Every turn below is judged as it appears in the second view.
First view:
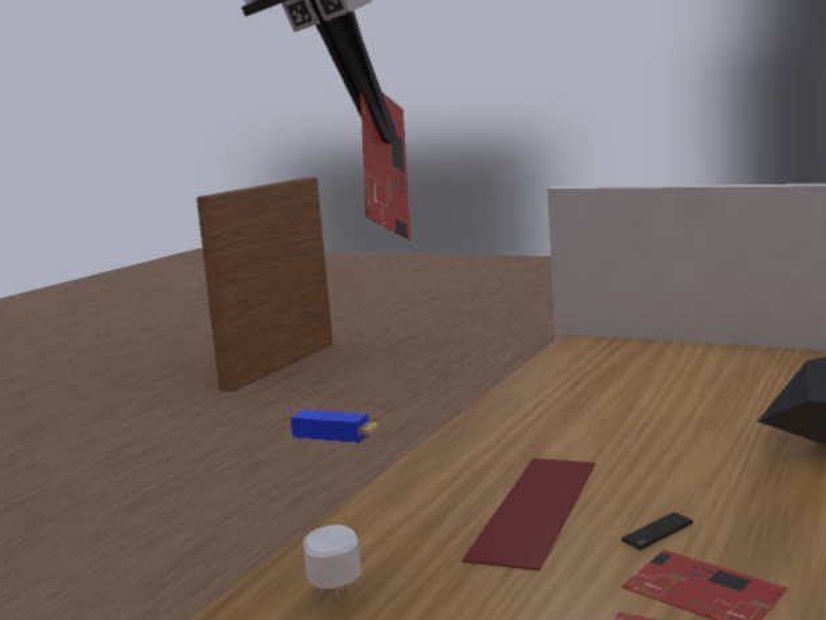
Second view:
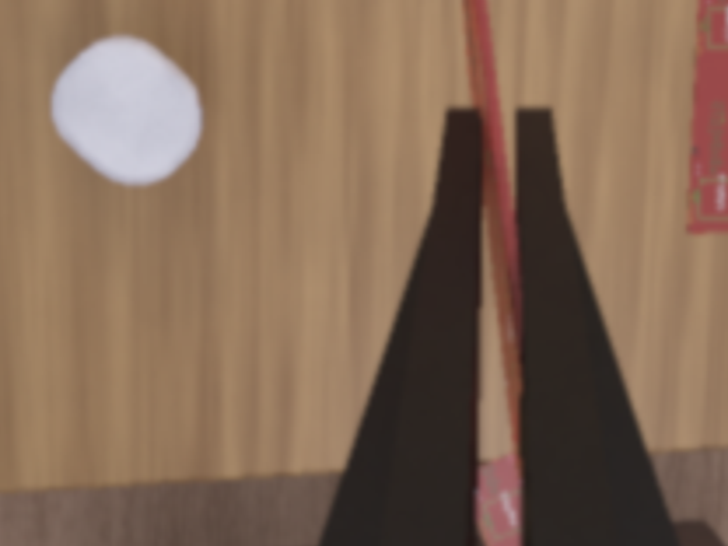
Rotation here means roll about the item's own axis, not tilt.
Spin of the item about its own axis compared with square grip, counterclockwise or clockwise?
counterclockwise
